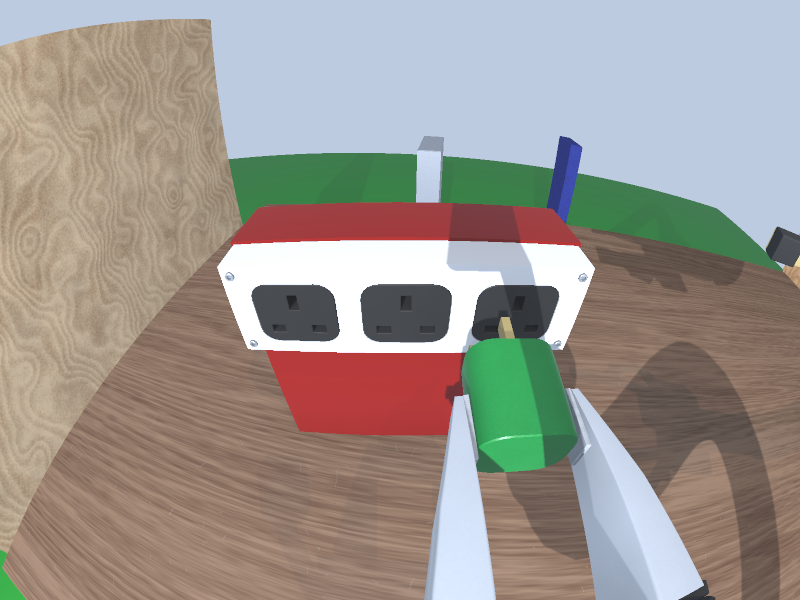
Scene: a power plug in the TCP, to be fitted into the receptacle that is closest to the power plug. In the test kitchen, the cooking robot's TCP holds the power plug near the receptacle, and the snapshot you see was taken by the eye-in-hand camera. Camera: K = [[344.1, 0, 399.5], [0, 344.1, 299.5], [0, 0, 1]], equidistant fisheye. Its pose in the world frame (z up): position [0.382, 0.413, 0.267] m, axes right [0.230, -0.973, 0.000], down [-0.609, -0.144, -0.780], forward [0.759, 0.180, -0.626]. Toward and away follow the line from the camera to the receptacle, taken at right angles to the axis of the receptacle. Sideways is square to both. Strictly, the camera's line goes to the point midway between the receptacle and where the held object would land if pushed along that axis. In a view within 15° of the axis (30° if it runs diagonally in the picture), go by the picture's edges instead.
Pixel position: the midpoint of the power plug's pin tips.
(500, 333)

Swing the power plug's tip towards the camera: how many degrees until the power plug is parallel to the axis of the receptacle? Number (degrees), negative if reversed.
-0.9

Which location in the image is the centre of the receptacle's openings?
(515, 315)

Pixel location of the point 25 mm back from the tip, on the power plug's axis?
(509, 375)

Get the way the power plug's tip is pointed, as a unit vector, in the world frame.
[0.98, 0.19, 0.03]

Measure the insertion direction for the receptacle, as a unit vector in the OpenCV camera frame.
[0.00, -0.63, 0.78]

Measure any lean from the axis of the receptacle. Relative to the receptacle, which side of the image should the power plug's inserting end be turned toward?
Left

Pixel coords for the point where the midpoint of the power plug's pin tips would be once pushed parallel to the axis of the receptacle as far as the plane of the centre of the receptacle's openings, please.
(495, 318)

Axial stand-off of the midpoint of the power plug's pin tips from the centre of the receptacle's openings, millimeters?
11.0 mm

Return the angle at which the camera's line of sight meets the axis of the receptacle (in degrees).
44.8

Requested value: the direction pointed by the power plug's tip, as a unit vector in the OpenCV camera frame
[0.04, -0.65, 0.76]

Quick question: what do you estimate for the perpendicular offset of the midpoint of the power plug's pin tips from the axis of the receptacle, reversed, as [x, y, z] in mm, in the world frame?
[2.3, -10.1, 1.9]

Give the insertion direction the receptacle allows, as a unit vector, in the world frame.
[0.97, 0.23, 0.00]

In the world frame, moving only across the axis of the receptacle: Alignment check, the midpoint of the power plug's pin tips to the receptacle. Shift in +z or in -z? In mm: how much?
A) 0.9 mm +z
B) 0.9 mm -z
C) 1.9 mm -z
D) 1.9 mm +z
D

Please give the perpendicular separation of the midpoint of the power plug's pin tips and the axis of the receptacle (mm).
10.5
